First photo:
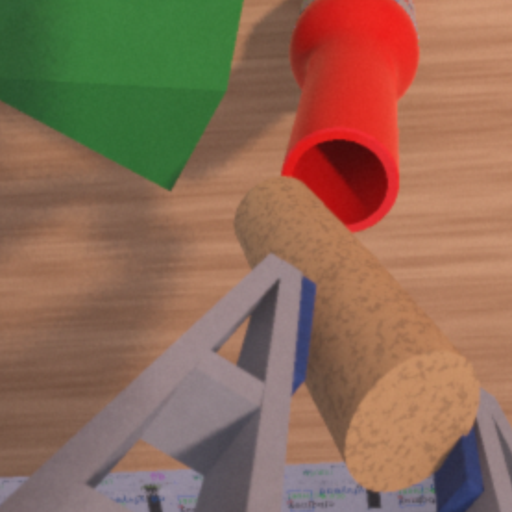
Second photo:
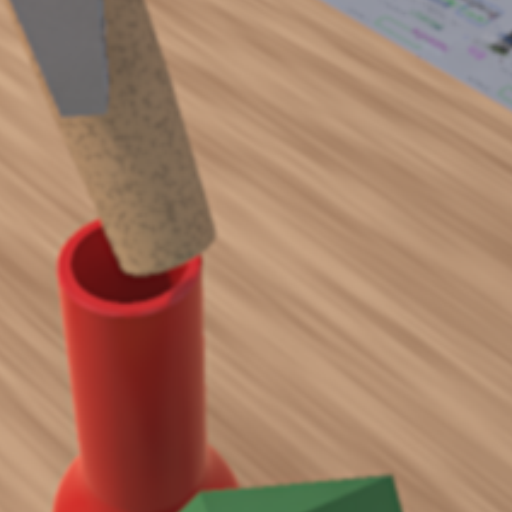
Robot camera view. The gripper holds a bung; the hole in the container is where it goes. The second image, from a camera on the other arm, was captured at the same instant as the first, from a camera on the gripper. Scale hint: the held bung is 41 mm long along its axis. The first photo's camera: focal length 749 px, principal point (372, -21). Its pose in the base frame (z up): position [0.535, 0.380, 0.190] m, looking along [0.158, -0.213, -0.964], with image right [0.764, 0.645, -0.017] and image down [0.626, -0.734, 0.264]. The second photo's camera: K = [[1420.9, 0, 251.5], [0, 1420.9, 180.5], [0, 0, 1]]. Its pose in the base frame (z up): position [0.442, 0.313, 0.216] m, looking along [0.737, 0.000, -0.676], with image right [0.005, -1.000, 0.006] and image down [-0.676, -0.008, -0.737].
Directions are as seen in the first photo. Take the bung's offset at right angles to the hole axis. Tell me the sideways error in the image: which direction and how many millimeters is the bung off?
Left, 8.8 mm

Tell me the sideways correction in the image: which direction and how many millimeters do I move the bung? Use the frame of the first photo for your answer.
Right, 8.8 mm

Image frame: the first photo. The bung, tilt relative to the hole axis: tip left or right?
left

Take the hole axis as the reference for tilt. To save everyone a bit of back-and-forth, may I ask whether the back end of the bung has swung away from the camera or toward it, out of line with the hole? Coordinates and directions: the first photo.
Toward

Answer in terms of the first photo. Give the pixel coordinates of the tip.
(274, 215)

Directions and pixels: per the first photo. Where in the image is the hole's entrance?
(339, 183)

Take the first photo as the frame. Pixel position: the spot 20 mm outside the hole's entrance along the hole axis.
(330, 263)

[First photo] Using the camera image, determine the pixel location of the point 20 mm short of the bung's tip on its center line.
(329, 295)

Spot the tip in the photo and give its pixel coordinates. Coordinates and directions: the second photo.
(169, 248)

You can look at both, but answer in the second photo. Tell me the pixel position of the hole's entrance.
(129, 260)

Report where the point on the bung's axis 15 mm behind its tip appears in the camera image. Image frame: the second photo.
(126, 136)

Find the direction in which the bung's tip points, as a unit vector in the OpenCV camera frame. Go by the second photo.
[0.31, 0.89, 0.35]

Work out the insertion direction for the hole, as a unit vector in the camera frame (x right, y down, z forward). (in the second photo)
[-0.01, 0.74, 0.68]

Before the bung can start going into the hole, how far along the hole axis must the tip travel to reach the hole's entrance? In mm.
9.2 mm

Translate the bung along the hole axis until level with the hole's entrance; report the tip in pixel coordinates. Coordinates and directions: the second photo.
(171, 300)

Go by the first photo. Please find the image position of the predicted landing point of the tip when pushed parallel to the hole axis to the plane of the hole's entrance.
(282, 182)
